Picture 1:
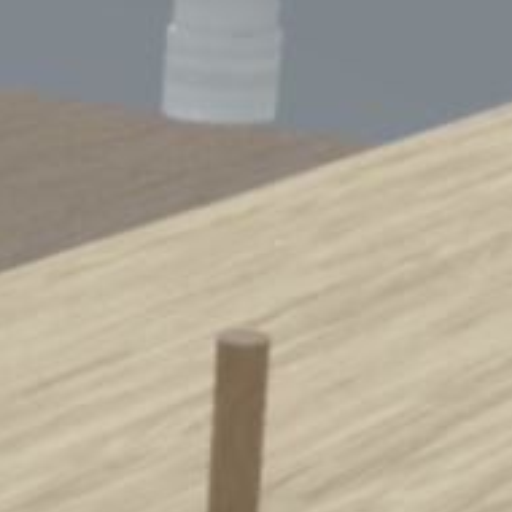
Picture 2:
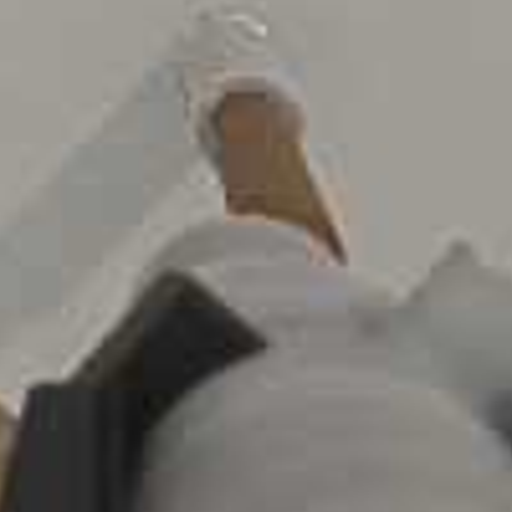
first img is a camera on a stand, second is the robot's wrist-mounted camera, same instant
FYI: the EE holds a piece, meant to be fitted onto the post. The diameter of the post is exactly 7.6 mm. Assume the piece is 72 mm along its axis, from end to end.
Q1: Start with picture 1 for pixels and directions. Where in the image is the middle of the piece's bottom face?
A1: (218, 115)
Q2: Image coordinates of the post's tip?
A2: (243, 336)
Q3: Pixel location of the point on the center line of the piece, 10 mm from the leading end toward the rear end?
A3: (224, 34)
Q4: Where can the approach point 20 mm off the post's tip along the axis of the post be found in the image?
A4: (252, 189)
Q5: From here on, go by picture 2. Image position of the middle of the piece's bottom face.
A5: (242, 332)
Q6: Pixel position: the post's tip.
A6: (293, 259)
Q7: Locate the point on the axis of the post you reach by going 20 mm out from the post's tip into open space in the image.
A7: (316, 328)
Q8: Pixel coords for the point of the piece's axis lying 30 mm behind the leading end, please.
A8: (300, 490)
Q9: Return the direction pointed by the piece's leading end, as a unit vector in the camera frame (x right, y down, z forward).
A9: [0.00, -0.07, 1.00]
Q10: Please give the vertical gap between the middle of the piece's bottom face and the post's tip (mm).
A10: 30.1 mm
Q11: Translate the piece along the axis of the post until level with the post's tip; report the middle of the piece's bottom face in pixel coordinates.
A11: (219, 228)
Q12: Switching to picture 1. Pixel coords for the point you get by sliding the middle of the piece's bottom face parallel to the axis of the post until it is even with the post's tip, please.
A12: (206, 341)
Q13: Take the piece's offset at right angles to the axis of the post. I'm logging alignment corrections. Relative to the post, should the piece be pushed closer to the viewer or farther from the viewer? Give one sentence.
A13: It should be pushed farther from the viewer.
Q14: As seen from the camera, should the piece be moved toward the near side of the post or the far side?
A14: far
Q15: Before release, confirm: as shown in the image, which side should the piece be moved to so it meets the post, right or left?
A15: Right
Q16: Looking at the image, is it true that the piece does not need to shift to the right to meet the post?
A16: No
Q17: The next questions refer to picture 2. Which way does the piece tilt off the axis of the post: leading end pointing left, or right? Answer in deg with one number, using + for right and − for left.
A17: -2
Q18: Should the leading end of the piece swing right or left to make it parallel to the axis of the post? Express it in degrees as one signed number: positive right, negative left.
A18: 2
